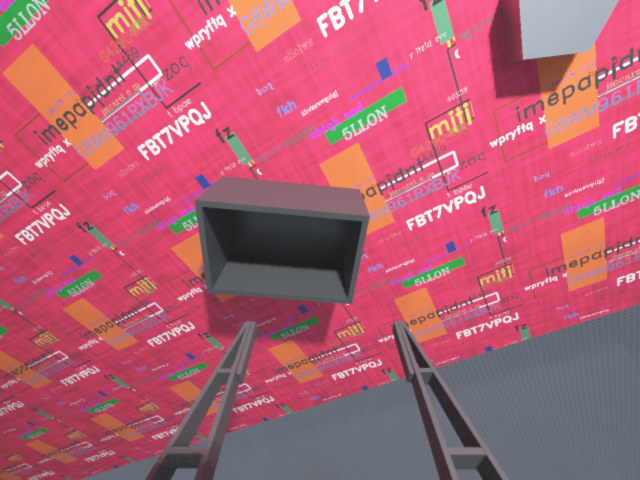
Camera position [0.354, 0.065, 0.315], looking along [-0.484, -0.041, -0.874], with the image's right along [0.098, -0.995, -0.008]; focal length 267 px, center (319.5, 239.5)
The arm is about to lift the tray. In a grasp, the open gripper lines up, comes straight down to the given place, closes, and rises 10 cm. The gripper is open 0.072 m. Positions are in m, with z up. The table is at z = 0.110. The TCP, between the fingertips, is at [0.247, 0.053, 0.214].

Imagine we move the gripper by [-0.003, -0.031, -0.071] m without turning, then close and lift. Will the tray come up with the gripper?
Yes.

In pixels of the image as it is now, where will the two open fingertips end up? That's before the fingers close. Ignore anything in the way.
[316, 261] and [409, 260]

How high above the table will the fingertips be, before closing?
0.033 m

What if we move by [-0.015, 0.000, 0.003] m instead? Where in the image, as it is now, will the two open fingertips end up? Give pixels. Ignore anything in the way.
[255, 349] and [387, 349]

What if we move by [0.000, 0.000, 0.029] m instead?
[242, 377] and [408, 377]

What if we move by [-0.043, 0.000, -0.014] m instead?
[262, 356] and [372, 356]

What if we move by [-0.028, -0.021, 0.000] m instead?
[293, 363] and [417, 363]
